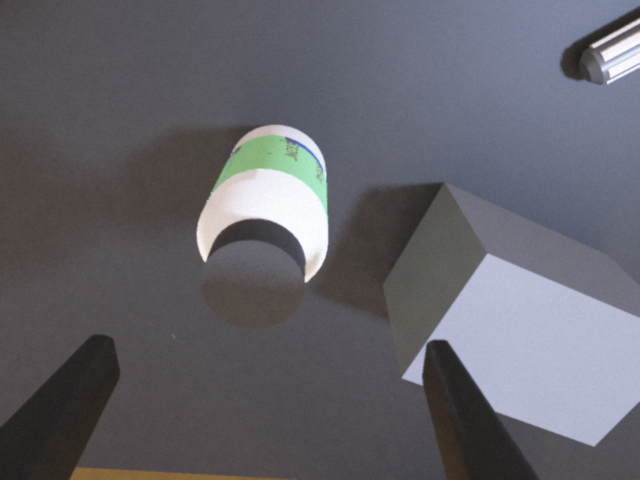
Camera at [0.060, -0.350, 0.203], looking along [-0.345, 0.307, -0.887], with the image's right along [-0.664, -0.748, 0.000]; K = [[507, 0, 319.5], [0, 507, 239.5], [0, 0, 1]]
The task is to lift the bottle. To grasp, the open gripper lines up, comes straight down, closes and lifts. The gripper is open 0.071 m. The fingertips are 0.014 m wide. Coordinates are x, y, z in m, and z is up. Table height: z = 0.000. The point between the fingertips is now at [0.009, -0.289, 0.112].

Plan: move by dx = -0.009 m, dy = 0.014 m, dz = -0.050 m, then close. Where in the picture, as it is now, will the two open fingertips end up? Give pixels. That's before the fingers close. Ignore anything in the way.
[164, 292] and [378, 296]

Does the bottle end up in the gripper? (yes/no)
no

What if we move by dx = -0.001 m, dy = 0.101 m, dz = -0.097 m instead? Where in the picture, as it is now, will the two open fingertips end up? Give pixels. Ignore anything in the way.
[58, 331] and [211, 333]

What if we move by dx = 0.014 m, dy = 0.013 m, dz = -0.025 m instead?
[80, 291] and [340, 294]

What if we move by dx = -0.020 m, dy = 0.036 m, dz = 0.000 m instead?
[94, 470] and [360, 473]

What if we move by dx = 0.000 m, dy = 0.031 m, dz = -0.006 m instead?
[50, 402] and [323, 406]

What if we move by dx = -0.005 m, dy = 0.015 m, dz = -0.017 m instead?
[120, 353] and [379, 357]

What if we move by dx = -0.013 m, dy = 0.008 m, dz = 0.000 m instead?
[138, 404] and [428, 407]
